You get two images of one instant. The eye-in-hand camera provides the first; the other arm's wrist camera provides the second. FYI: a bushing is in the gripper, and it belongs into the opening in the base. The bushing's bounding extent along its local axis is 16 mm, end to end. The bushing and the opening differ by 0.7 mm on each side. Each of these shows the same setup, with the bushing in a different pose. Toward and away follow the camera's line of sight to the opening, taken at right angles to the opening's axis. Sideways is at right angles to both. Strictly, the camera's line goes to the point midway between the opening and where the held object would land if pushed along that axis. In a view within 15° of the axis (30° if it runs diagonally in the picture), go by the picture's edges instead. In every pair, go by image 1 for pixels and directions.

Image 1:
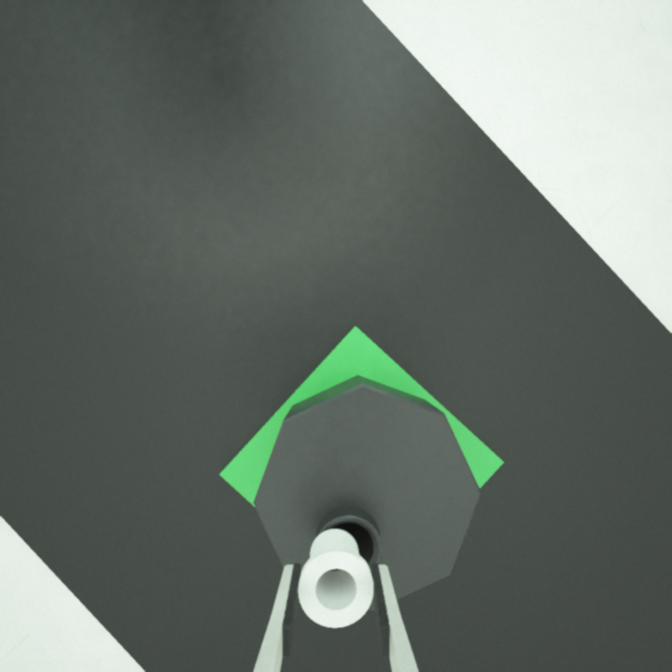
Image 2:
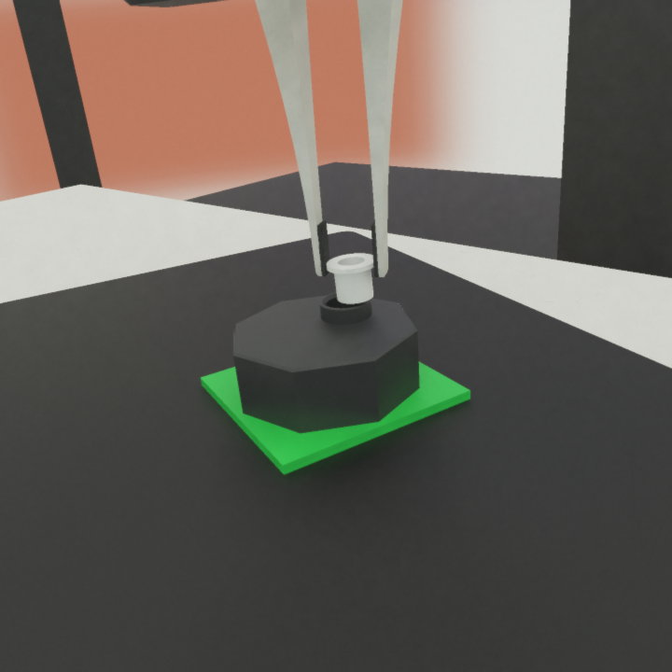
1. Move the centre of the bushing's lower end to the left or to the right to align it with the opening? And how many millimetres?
Right, 4.8 mm

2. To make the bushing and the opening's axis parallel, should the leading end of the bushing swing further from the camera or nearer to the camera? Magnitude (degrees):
Nearer, 1°

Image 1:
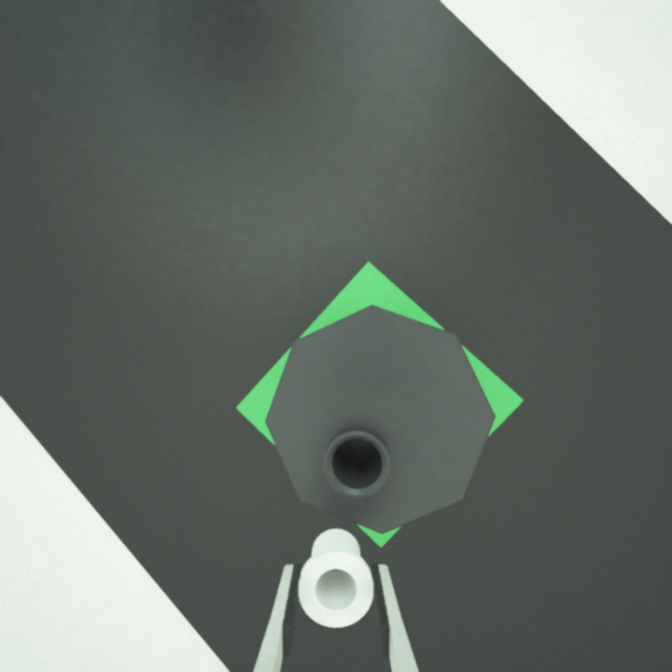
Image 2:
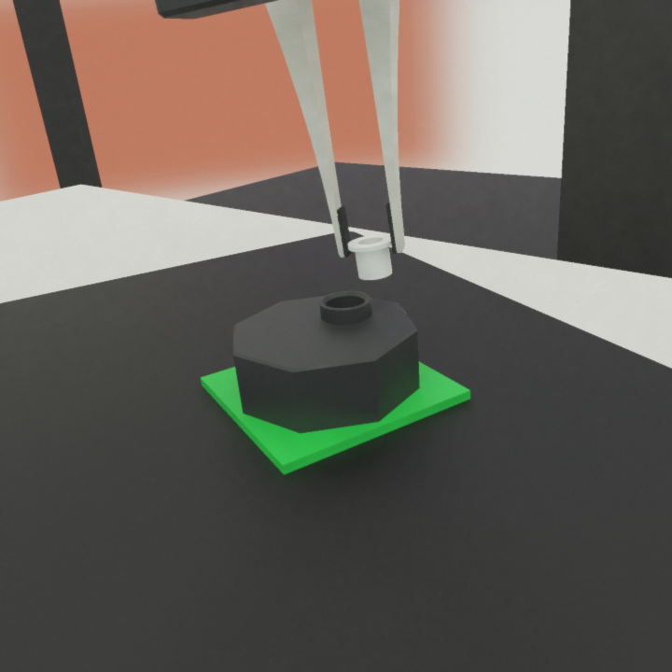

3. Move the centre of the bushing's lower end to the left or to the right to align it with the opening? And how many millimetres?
Right, 3.8 mm

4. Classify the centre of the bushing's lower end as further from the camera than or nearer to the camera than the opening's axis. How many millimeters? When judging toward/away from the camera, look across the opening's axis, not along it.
Further, 29.0 mm

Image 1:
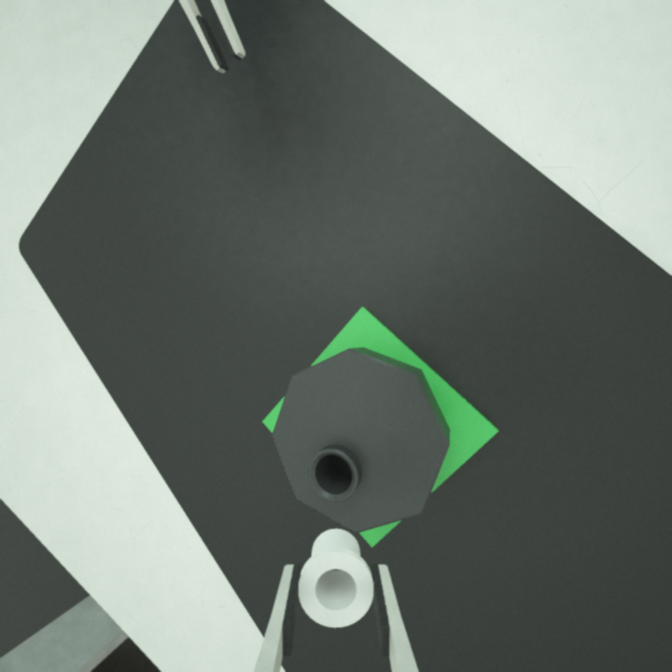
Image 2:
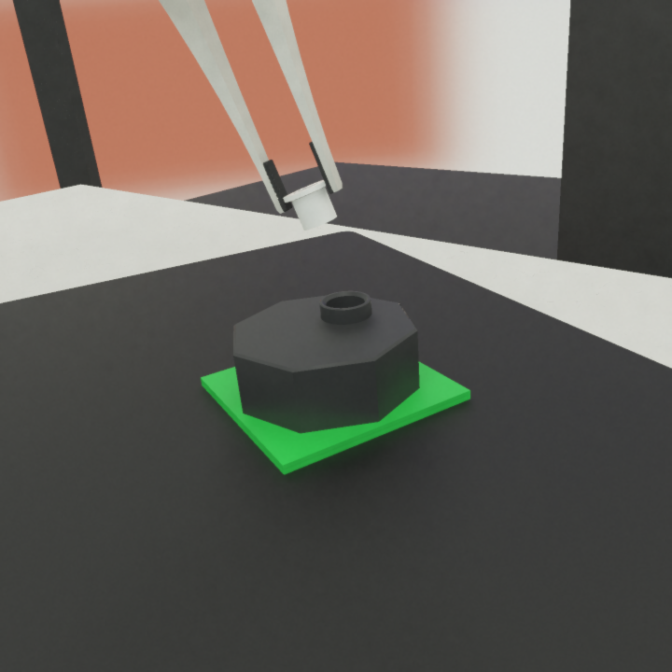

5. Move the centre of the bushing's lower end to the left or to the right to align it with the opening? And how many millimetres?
Left, 12.3 mm

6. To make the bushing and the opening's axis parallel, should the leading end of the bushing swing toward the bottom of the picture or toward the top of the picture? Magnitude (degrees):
Down, 1°

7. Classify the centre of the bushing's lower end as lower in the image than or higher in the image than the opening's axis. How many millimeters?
Lower, 12.2 mm

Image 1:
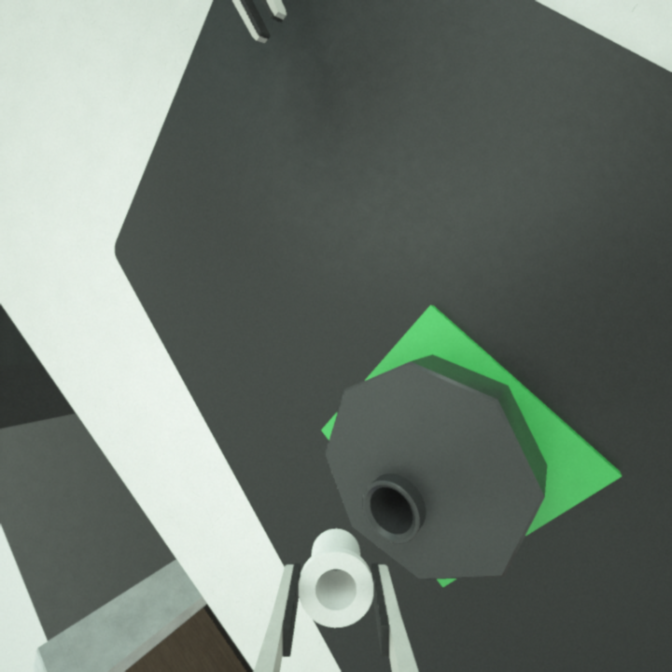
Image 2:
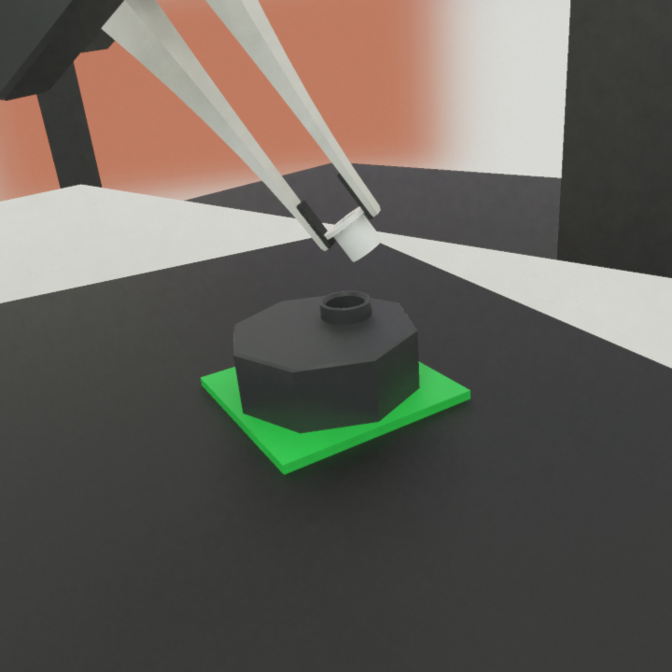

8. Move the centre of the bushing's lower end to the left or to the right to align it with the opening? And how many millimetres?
Right, 3.9 mm

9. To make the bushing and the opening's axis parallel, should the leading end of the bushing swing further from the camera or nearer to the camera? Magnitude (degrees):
Nearer, 24°

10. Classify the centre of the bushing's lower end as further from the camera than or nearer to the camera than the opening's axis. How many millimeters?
Further, 11.1 mm
